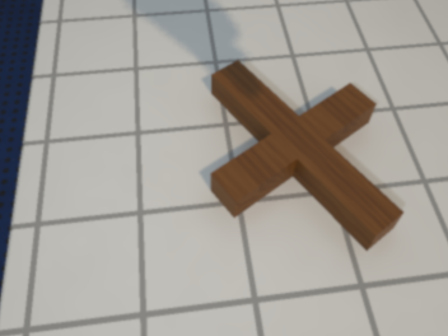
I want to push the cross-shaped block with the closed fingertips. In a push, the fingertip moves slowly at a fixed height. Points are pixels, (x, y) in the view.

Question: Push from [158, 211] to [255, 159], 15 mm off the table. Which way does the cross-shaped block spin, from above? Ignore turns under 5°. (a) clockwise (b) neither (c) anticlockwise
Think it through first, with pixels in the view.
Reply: In the view, it goes mostly right.
The center of mass is at [296, 146]. Projected to the push's height, it's at [297, 141].
The push's line passes through the center of mass.
Pushing right, through the center of mass, slides it with almost no turn.
Answer: b
